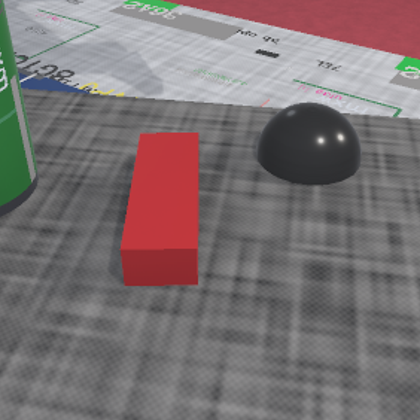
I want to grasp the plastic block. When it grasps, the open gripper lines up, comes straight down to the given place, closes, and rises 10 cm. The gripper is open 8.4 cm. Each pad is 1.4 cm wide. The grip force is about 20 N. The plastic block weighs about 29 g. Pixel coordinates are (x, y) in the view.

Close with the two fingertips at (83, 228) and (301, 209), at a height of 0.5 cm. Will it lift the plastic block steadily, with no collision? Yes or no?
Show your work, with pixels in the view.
Way in: clear.
The fingers overlap it by 1.2 cm from their tips.
Width at the pads: 2.5 cm
Once gripped, the pads press on it head-on.
Weight: about 29 g
Center of mass: (165, 200), 0.9 cm horizontally from the middle of where it's gripped
The pads can hold that.
Answer: Yes
